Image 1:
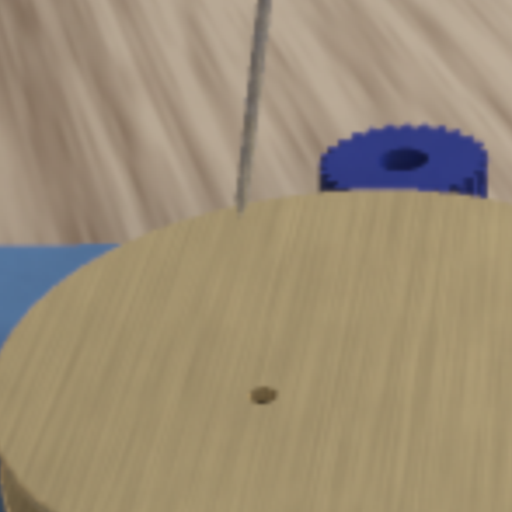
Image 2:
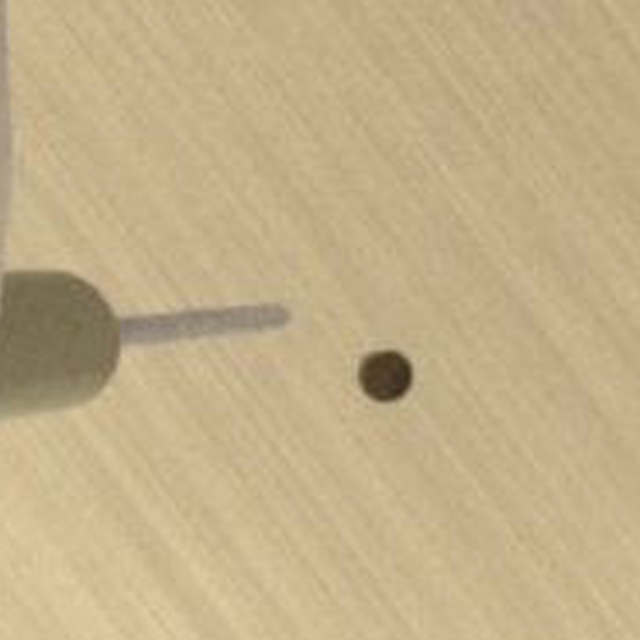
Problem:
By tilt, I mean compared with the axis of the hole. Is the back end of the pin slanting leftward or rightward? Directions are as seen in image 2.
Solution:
It slants leftward.
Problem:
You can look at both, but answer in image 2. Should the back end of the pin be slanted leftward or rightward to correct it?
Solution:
It should be slanted rightward.
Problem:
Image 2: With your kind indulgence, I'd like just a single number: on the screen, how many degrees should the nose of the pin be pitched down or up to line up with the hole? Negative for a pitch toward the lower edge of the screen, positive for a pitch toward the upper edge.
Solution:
-7°
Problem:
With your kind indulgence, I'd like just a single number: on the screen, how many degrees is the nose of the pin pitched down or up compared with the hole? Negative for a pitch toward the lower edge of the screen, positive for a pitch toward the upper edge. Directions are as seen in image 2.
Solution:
+7°
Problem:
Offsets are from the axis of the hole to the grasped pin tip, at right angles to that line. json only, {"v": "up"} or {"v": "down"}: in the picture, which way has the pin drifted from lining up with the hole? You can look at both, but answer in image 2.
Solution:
{"v": "up"}
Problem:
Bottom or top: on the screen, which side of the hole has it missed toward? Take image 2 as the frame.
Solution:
top
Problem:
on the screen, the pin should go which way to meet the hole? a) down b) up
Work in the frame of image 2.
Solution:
a
